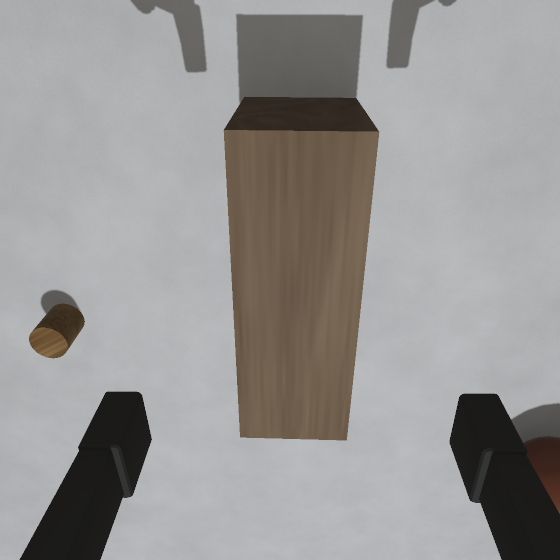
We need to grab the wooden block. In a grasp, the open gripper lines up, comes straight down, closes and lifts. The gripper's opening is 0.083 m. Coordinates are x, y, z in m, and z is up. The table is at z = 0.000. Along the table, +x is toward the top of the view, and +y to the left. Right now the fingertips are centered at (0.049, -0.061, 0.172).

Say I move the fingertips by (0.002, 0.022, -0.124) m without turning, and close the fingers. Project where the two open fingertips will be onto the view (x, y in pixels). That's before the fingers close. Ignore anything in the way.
(171, 229) and (337, 228)

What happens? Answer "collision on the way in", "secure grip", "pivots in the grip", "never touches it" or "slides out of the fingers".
collision on the way in
